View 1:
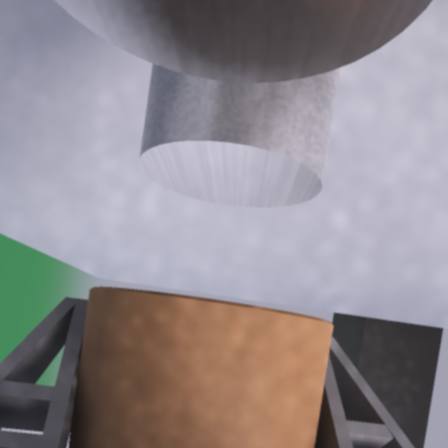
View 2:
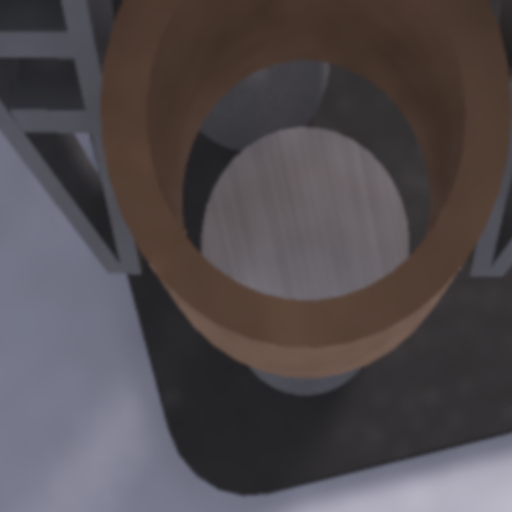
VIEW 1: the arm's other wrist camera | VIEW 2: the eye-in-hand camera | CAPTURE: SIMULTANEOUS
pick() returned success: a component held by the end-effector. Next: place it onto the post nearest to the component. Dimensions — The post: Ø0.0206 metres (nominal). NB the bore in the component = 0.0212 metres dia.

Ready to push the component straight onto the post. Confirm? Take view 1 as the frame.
Yes. It's lined up and straight, so guide it straight on.
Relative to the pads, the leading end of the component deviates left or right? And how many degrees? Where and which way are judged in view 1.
0°
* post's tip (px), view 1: [229, 180]
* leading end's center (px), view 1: [211, 306]
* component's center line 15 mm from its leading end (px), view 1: [192, 434]
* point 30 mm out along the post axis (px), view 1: [191, 439]
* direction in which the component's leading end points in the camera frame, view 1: [0.14, -0.99, -0.04]
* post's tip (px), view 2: [305, 246]
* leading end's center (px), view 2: [306, 205]
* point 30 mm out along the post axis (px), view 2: [305, 142]
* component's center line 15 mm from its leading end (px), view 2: [306, 146]
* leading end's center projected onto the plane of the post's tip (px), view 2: [305, 246]
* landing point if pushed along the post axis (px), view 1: [229, 180]
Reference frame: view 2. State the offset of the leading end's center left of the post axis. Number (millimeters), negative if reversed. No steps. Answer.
0.0
